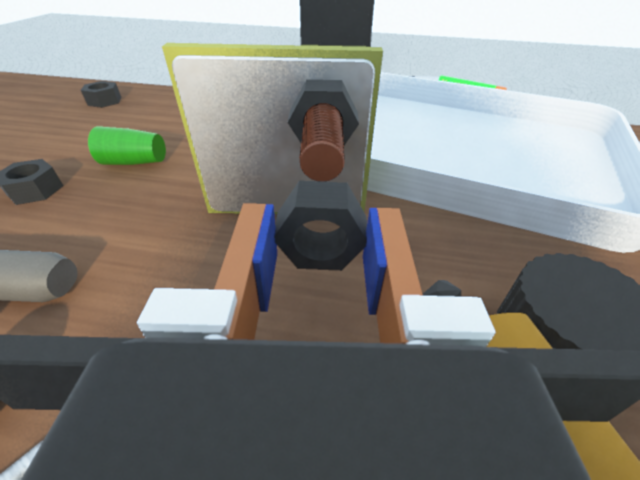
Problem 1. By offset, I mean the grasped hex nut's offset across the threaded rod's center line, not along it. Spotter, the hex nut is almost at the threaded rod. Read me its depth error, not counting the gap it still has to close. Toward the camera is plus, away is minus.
-10.9 mm
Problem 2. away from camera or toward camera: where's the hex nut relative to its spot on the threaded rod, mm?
away from camera, 10.9 mm
